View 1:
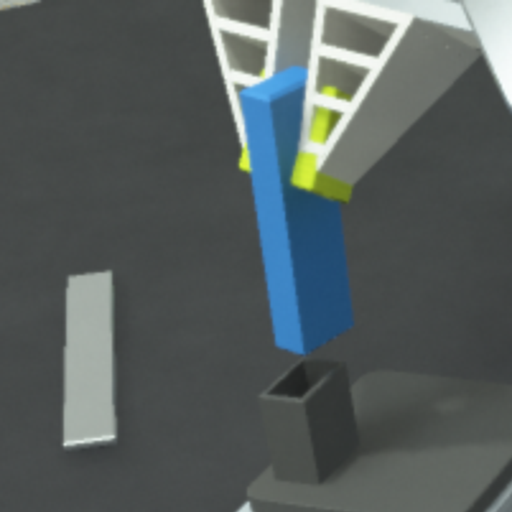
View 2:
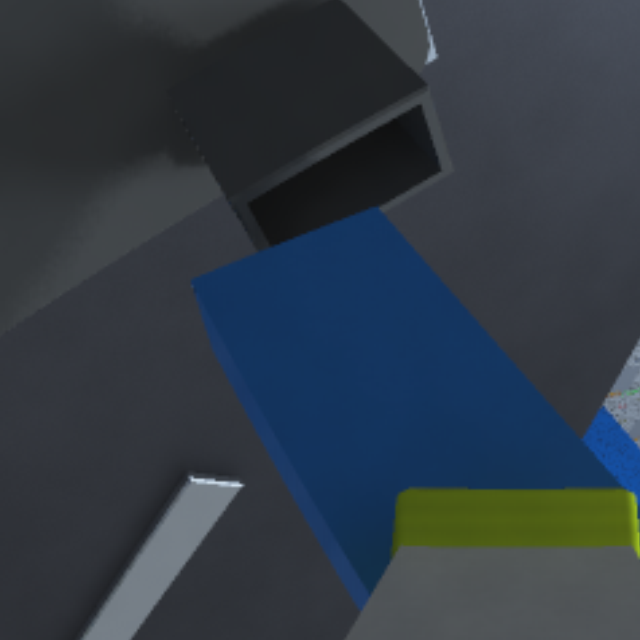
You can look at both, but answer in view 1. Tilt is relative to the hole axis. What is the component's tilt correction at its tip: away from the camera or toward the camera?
The tip needs 3° toward the camera.

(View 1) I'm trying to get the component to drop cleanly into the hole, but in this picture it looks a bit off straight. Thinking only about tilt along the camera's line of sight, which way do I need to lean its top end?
Away from the camera

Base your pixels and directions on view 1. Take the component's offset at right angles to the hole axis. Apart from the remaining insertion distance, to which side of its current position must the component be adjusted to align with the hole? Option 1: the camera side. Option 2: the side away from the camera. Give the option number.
1

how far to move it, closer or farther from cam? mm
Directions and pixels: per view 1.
closer, 8.8 mm

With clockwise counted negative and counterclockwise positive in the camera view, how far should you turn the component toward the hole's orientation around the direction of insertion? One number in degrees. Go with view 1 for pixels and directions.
+13°

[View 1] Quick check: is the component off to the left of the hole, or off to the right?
It's off to the right.

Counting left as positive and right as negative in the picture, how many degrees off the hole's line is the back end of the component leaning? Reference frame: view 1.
-3°
